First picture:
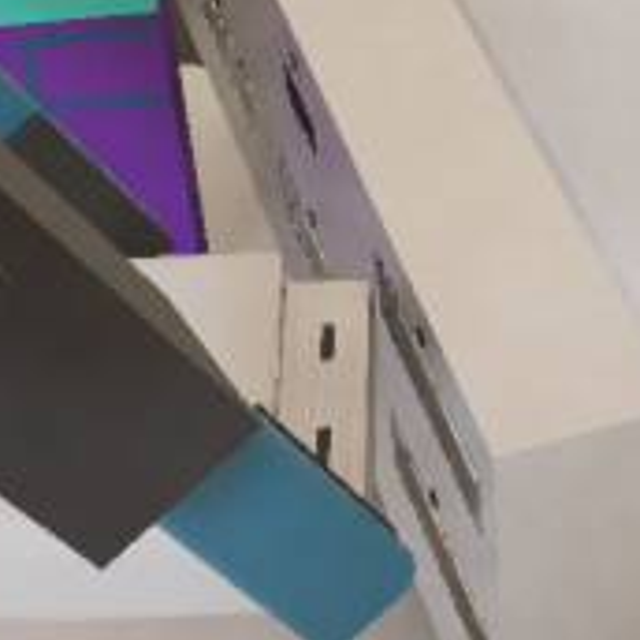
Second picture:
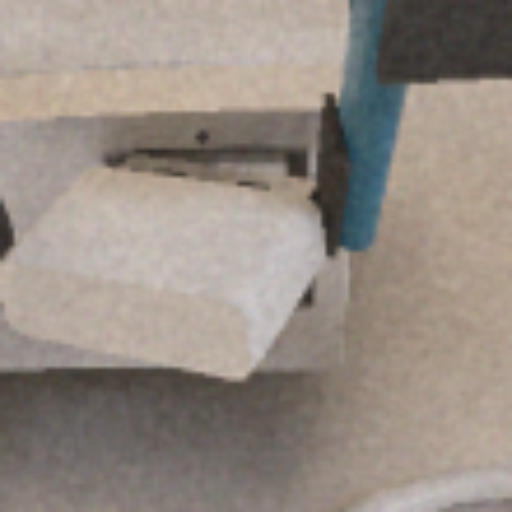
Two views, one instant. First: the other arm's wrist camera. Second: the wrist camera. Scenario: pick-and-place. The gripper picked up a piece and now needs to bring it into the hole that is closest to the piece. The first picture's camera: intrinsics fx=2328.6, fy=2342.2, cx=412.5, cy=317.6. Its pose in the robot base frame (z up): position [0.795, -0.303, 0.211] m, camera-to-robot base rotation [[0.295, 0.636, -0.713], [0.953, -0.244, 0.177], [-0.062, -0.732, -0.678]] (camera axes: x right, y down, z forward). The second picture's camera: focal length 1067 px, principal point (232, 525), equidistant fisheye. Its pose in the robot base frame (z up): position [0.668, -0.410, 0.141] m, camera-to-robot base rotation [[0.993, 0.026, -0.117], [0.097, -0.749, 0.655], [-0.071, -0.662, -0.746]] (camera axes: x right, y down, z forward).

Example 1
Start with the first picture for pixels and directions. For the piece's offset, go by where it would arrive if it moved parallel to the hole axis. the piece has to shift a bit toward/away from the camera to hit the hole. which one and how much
away, 3.3 mm

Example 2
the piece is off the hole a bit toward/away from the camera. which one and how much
toward, 3.3 mm

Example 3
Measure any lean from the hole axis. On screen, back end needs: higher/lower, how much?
Lower, 12°

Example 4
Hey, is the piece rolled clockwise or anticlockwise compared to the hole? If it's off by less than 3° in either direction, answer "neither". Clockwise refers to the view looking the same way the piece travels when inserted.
neither

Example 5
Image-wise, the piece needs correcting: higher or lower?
Higher

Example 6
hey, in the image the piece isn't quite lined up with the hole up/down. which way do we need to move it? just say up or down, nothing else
up

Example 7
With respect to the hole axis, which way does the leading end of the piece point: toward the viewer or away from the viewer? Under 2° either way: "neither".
toward

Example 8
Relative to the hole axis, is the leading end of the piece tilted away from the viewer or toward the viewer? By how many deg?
toward, 12°

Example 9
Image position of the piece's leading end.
(372, 420)

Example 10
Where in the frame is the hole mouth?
(426, 388)

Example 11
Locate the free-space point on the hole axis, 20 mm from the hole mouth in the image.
(220, 442)

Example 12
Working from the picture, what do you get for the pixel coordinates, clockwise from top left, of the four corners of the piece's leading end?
(372, 278), (377, 334), (373, 574), (366, 518)

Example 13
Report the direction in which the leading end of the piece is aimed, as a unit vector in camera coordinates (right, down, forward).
[1.00, -0.04, -0.04]

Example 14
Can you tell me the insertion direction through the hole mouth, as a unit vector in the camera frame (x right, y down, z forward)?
[0.95, -0.24, 0.18]

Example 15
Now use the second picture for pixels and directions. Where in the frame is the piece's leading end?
(223, 186)

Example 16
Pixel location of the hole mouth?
(206, 174)

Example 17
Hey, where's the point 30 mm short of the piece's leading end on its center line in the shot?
(132, 300)

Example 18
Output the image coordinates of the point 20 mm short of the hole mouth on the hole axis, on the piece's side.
(189, 244)

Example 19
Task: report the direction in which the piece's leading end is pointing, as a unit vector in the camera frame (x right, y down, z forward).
[0.39, -0.71, 0.59]

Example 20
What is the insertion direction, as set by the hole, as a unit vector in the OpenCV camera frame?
[0.10, -0.75, 0.66]

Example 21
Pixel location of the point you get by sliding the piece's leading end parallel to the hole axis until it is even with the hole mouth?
(227, 166)

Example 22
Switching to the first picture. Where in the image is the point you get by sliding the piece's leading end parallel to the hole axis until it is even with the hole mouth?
(436, 403)

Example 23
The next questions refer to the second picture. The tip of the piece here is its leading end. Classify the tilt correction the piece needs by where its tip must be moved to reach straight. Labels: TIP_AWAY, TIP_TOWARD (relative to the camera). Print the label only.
TIP_AWAY
